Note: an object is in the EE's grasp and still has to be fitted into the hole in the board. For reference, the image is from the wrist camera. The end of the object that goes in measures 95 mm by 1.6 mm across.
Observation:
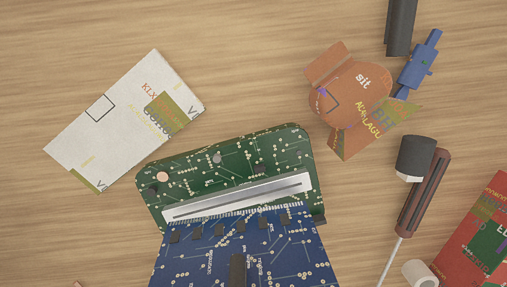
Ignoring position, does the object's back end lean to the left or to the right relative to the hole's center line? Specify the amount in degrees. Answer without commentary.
right, 3°
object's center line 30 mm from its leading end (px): [237, 249]
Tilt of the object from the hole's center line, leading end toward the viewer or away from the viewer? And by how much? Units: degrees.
toward, 7°
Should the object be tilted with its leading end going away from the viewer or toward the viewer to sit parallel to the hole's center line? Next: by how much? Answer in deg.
away, 7°
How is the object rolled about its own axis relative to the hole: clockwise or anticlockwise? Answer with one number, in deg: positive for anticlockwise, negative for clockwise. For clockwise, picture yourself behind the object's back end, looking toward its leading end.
-8
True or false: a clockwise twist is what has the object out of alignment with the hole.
True
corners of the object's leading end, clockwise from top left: [172, 221], [301, 200], [301, 202], [172, 222]
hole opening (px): [236, 200]
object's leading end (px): [237, 211]
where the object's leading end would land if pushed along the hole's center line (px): [237, 206]
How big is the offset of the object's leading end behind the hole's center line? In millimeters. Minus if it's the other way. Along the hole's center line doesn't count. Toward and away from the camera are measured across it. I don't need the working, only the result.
4.4
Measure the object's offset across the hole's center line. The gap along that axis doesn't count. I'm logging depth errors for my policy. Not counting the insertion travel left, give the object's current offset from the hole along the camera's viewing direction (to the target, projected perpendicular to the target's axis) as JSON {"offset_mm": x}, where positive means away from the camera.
{"offset_mm": 4.4}
